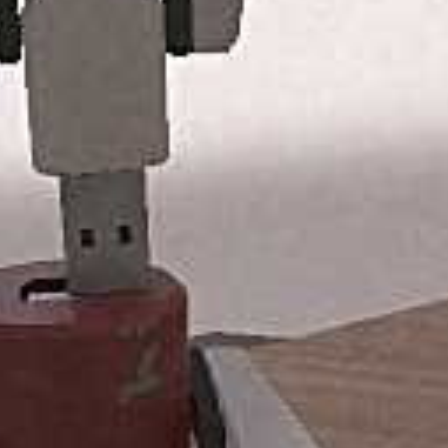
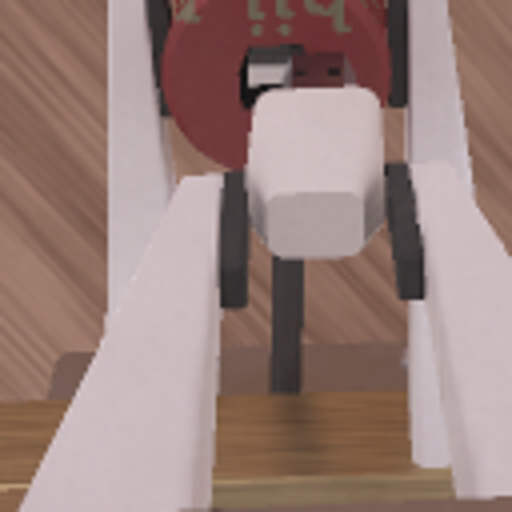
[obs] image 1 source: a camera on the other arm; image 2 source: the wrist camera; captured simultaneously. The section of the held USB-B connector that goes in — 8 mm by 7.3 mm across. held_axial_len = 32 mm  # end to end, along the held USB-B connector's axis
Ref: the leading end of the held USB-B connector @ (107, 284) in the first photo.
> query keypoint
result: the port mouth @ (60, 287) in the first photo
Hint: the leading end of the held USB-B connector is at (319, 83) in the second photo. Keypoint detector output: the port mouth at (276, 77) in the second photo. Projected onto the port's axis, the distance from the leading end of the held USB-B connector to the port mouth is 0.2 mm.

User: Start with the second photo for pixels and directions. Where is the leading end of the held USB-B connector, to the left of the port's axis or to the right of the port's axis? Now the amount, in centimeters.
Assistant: 0.47 cm right

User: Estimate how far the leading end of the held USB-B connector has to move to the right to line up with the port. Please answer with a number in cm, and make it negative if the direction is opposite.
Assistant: -0.47

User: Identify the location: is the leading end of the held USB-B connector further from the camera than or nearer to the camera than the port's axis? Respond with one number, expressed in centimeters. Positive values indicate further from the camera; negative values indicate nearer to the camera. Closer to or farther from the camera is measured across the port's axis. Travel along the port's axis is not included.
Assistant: 0.03

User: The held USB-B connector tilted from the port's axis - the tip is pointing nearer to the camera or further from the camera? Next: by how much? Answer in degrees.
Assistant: 0 deg

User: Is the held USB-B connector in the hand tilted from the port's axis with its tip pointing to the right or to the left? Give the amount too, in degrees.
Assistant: 0 deg

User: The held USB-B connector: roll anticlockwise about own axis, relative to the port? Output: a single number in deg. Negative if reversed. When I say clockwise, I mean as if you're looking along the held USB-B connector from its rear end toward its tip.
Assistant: 0
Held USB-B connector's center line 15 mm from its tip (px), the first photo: (97, 131)
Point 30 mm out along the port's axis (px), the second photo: (266, 207)
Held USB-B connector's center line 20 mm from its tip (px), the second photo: (317, 165)
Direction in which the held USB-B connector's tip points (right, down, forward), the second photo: [0.05, -0.50, 0.87]
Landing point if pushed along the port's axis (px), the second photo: (319, 82)
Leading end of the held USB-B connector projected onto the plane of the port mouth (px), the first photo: (107, 286)
